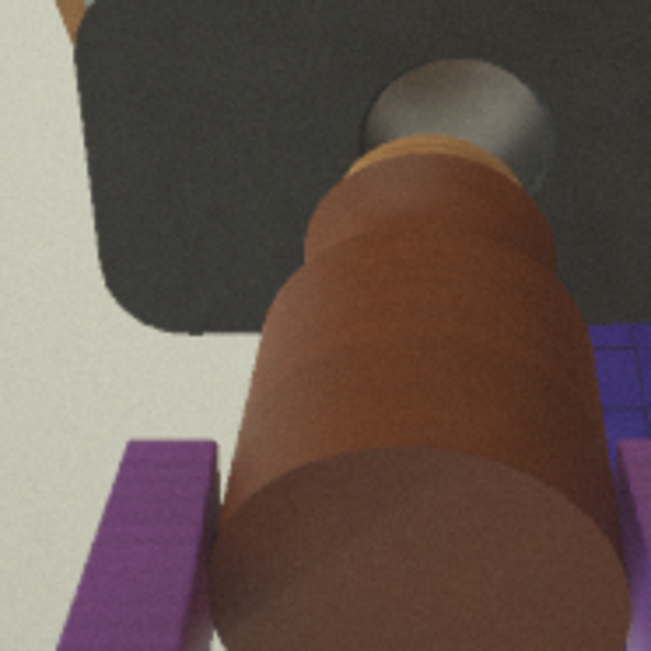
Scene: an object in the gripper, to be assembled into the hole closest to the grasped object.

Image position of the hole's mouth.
(456,145)

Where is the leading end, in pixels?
(431,214)

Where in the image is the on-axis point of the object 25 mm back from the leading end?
(426,330)

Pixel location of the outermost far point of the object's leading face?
(441,290)

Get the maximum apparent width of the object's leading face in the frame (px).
186

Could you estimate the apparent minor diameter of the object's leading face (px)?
154

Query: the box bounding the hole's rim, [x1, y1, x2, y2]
[364, 62, 547, 225]

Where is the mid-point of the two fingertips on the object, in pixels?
(416,504)

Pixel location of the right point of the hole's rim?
(548,135)

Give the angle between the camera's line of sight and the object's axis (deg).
35

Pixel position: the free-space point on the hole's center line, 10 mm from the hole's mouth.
(460,177)

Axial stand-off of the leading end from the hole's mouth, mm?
15.3 mm

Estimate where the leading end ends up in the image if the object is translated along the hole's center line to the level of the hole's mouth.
(426,163)

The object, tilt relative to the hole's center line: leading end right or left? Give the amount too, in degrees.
5° right

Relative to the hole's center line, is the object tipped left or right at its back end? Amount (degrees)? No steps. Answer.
5° left

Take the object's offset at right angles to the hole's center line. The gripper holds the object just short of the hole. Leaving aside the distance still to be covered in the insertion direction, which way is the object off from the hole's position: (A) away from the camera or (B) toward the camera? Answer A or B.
A

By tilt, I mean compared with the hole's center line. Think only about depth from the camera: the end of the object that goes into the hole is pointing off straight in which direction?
Toward the camera

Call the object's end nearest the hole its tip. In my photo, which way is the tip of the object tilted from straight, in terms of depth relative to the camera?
Toward the camera
